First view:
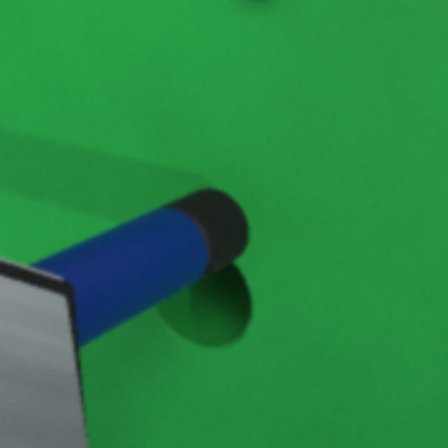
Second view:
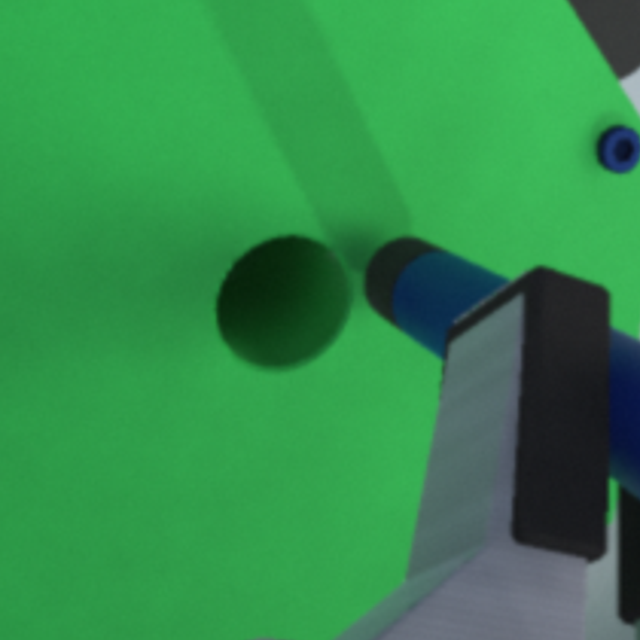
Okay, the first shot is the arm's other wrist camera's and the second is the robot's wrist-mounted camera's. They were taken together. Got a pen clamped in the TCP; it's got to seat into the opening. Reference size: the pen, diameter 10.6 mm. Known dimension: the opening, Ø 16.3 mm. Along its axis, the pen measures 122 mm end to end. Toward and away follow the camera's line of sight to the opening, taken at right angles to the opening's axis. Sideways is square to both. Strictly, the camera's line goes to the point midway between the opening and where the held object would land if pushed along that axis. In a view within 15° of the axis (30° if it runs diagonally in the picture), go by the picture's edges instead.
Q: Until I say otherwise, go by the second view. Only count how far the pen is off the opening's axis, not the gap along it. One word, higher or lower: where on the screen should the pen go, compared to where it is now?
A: lower
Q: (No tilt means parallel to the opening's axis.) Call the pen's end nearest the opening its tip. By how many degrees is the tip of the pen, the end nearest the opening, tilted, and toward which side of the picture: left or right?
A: 2° to the right
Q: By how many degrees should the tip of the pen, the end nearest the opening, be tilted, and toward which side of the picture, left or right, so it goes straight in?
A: 2° to the left
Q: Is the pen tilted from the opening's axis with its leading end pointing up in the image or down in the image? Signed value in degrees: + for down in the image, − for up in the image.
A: 5
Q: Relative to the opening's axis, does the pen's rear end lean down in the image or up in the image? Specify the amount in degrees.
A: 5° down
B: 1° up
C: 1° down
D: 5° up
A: D
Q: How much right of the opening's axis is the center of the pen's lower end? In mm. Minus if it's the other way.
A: 14
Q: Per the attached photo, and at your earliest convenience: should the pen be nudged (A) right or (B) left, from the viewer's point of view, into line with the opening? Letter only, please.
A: B
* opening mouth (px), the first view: (196, 294)
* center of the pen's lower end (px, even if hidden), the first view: (218, 223)
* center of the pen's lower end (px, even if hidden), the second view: (402, 277)
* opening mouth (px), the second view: (284, 302)
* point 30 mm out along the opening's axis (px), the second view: (364, 386)
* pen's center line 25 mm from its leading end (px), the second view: (478, 321)
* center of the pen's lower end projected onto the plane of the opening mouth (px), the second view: (392, 270)
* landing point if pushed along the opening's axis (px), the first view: (228, 216)
